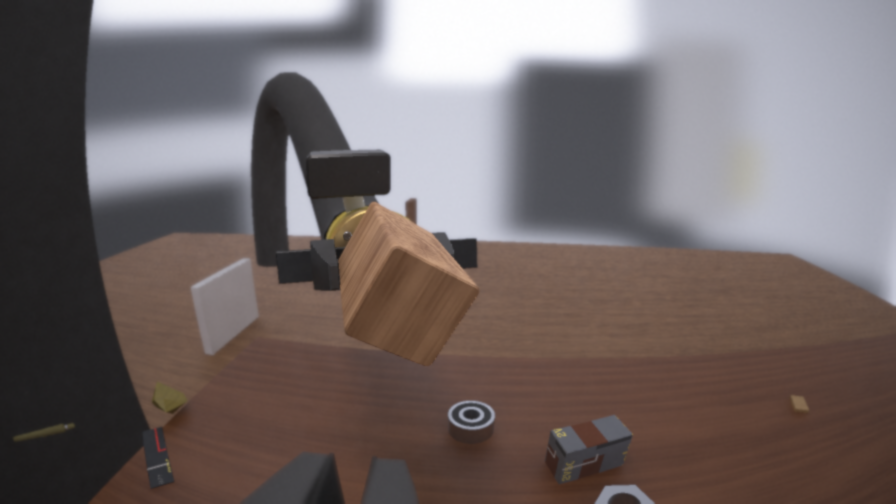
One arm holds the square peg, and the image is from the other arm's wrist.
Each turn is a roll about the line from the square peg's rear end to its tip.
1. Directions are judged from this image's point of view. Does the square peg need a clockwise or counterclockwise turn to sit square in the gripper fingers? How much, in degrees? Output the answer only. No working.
31° counterclockwise

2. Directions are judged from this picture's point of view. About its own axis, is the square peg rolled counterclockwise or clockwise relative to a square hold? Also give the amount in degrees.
31° clockwise

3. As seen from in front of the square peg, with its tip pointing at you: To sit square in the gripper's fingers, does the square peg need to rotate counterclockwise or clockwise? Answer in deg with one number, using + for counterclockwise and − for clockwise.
31

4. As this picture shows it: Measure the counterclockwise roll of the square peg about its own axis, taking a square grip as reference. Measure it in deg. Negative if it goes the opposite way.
-31
